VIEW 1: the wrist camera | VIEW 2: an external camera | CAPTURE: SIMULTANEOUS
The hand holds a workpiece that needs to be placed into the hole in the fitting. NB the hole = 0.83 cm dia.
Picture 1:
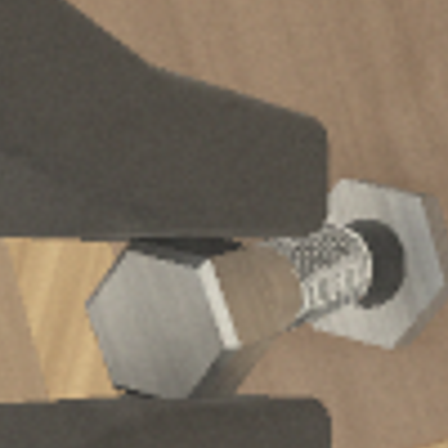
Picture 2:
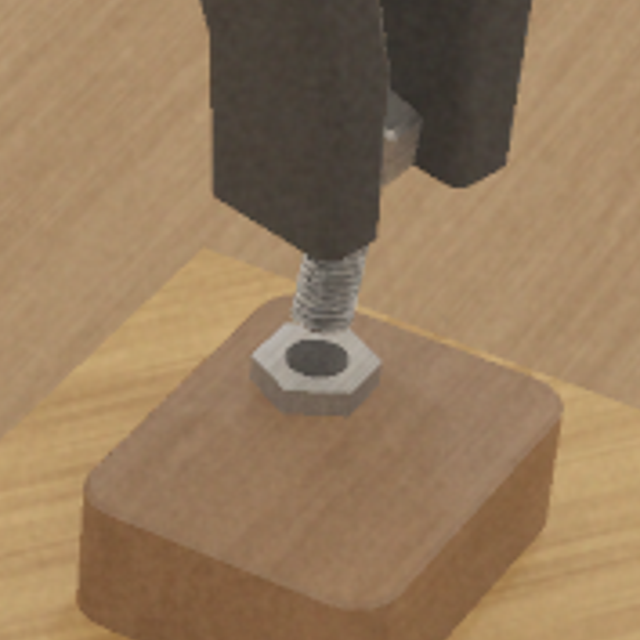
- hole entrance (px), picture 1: (366, 263)
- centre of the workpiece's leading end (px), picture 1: (335, 265)
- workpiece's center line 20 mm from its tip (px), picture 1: (223, 303)
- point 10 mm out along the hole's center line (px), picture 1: (314, 266)
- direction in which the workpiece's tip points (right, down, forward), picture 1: [0.43, -0.17, 0.88]
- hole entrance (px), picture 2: (317, 358)
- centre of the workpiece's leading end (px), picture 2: (321, 319)
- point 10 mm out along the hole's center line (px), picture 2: (323, 294)
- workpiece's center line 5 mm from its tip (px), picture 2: (328, 285)
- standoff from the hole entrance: 6.1 mm
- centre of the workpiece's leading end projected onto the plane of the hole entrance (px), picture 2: (316, 358)
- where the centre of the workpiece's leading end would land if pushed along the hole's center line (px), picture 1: (366, 263)
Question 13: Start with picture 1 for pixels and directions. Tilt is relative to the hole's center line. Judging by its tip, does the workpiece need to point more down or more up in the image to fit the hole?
down
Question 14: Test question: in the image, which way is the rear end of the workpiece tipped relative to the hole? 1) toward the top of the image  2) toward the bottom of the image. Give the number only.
2
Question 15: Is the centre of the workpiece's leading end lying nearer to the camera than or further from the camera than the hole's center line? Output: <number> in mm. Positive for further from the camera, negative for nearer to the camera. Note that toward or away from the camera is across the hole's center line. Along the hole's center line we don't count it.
0.0
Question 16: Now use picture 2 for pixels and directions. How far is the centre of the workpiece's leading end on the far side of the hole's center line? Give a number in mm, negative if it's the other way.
0.0
